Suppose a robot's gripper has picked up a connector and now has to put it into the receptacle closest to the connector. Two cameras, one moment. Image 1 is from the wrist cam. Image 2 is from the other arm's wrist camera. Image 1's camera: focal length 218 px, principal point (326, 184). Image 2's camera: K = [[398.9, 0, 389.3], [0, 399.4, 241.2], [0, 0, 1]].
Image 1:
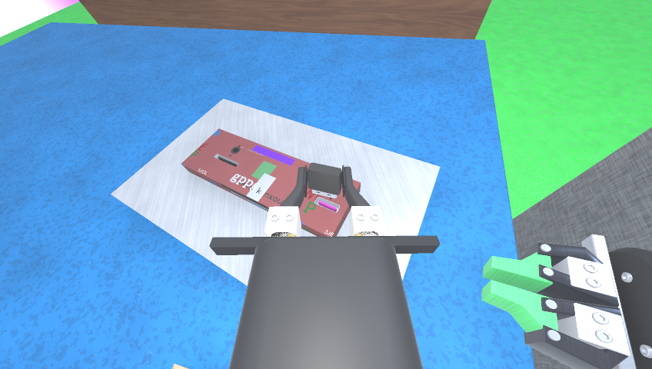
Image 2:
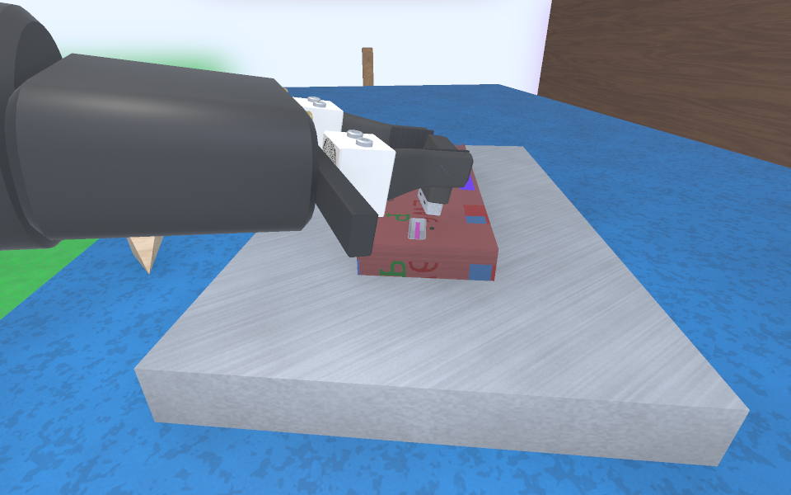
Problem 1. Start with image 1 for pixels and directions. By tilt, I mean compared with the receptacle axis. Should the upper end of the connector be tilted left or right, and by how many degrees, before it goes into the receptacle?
Left, 6 degrees
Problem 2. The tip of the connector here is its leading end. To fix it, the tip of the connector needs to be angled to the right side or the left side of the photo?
It needs to be angled to the right side.
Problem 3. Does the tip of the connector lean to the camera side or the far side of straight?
It leans to the camera side, by 8°.
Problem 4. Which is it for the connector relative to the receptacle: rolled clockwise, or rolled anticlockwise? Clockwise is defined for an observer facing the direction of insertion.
Anticlockwise
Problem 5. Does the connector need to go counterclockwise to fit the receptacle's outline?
No
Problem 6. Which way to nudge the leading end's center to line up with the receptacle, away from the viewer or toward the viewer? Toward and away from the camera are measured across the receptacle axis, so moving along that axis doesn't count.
Toward
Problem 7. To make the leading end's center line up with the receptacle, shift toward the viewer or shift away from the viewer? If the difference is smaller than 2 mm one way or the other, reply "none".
Toward
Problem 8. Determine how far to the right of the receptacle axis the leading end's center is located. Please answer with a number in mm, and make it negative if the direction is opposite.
0
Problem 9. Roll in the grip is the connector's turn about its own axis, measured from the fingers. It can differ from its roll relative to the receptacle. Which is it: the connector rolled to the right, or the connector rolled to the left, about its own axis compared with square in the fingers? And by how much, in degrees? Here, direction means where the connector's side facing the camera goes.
18 degrees left
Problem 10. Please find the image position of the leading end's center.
(324, 193)
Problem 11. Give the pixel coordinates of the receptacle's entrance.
(327, 204)
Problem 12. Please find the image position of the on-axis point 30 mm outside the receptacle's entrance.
(323, 184)
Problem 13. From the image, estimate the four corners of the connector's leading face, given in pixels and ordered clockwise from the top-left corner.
(314, 187), (338, 193), (336, 199), (311, 193)
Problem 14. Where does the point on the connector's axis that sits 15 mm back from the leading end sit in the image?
(324, 180)
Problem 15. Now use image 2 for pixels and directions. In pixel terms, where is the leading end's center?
(428, 205)
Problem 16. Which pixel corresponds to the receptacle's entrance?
(417, 228)
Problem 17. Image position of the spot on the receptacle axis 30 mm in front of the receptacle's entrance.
(419, 159)
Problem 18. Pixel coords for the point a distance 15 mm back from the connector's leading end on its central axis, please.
(436, 171)
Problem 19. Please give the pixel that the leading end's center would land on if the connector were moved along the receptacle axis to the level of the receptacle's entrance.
(427, 225)
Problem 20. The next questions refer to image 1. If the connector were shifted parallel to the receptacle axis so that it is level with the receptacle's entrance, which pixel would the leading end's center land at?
(325, 198)
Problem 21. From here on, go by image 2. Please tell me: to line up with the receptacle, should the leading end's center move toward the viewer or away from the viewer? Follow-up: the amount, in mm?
3 mm toward
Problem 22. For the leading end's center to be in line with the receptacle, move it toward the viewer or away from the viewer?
Toward
